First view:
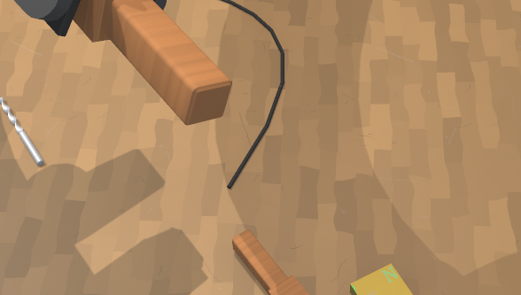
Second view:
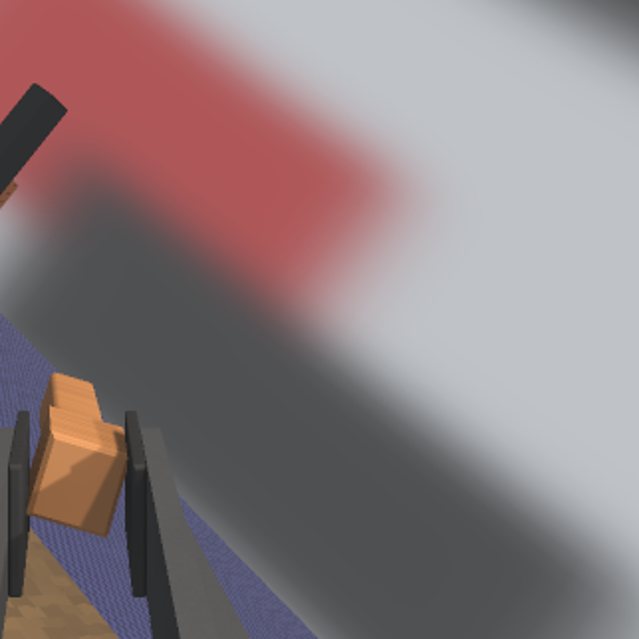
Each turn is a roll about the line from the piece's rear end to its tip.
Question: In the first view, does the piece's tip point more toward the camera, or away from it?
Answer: toward
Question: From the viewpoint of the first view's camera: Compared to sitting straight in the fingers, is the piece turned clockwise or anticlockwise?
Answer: anticlockwise
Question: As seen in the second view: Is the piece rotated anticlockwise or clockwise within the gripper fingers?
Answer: clockwise
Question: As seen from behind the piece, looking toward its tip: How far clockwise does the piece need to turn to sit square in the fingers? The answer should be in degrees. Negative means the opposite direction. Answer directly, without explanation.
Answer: -17.1
